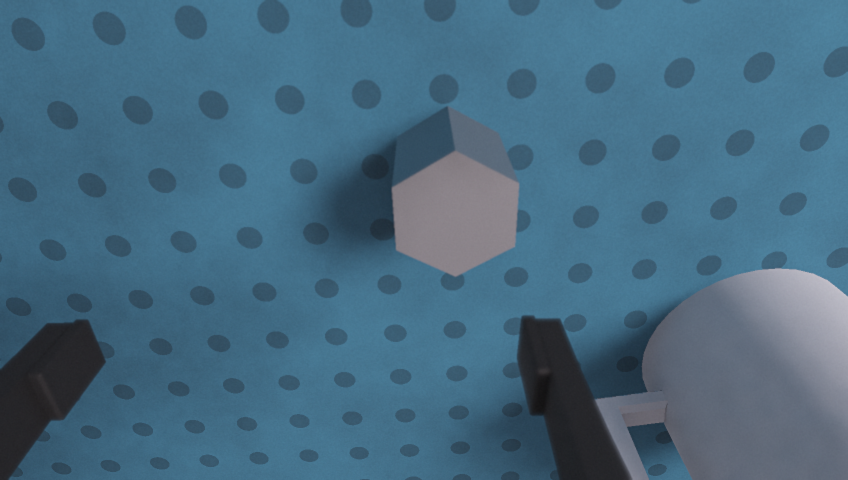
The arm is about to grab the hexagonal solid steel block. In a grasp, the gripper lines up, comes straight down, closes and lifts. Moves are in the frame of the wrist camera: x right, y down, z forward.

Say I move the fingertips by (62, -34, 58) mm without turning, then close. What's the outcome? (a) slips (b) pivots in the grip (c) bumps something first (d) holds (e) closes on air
c

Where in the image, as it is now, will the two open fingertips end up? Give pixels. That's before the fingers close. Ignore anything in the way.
(421, 192) and (686, 190)

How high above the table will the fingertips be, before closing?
25 mm

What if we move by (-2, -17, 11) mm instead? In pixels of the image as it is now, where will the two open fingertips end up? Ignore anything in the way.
(119, 251) and (498, 248)

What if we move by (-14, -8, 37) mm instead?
(135, 284) and (441, 281)

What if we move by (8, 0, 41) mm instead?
(221, 311) and (518, 308)
